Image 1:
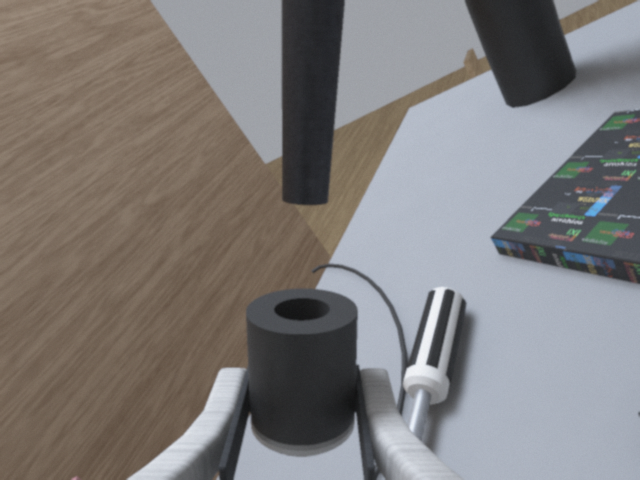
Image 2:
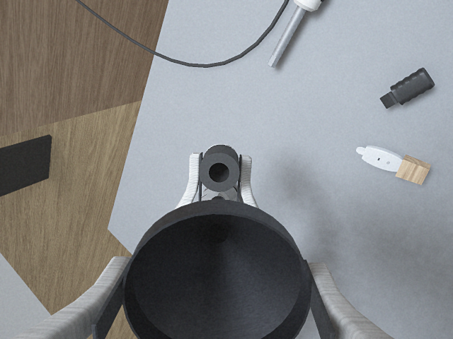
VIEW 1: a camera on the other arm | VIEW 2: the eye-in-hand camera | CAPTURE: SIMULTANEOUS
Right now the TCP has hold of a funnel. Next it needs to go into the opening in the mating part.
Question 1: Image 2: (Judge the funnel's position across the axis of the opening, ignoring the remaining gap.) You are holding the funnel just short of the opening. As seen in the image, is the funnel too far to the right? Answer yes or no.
Yes
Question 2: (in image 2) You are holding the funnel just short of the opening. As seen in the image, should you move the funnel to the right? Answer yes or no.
No
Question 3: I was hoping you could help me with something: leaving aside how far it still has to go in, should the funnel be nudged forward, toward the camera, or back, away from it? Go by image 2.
forward
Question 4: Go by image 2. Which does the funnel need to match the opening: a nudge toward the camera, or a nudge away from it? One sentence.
It needs a nudge toward the camera.
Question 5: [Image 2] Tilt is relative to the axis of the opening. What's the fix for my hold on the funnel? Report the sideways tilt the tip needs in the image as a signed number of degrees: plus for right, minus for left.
2.6°
